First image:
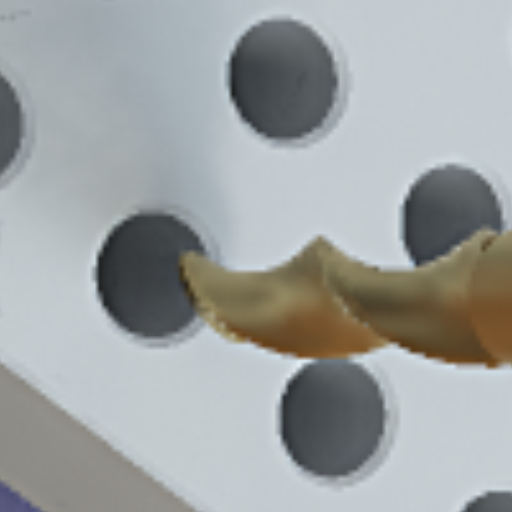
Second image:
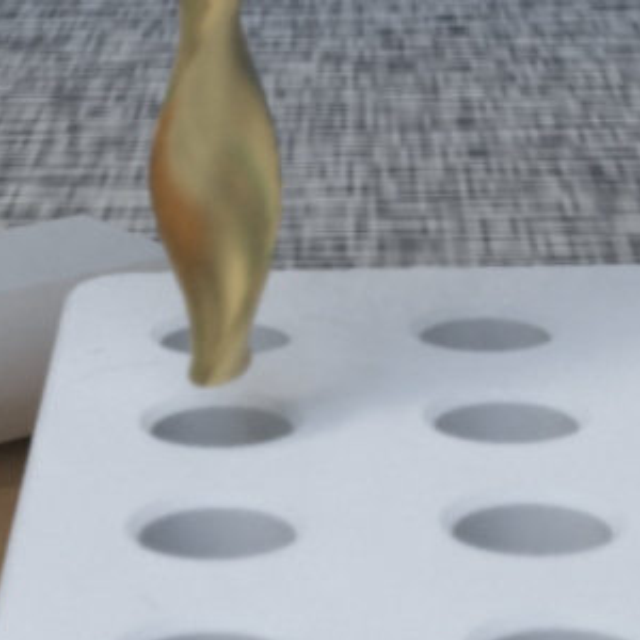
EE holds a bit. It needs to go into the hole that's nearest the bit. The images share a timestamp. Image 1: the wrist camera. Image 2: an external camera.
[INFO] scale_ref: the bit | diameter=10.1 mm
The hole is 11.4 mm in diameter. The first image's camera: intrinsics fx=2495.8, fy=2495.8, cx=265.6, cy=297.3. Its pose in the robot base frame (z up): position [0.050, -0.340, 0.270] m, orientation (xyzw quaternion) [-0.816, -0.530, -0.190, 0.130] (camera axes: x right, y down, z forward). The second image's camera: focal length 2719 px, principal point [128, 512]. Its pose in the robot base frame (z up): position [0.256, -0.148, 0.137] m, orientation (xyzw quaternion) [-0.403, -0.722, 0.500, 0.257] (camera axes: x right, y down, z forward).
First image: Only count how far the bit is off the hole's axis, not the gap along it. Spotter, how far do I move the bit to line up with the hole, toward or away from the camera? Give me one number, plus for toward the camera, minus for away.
+3 mm

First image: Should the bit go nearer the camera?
Yes

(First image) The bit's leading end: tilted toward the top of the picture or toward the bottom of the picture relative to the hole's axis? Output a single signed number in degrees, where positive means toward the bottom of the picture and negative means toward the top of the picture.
-1
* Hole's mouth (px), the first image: [157, 274]
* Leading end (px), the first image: [215, 297]
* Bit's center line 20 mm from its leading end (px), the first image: [322, 297]
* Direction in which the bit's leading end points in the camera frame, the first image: [-0.45, 0.00, 0.89]
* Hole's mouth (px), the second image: [221, 419]
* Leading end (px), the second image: [220, 366]
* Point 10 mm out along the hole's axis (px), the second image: [219, 298]
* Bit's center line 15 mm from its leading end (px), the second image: [214, 177]
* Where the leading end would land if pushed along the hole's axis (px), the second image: [221, 435]
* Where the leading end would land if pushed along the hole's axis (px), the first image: [188, 298]
